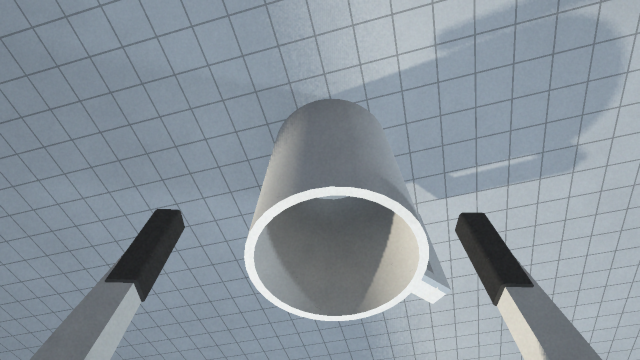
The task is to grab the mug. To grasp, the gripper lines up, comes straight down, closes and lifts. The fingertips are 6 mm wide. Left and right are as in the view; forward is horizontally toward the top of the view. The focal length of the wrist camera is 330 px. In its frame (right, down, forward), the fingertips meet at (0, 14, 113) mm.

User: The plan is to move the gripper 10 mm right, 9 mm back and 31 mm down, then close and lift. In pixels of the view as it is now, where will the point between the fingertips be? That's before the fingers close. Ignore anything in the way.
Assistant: (343, 192)

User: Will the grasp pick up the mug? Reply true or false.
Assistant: true

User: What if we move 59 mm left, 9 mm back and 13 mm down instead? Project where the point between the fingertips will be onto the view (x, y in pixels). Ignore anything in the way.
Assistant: (168, 217)

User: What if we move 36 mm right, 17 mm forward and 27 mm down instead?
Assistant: (413, 143)
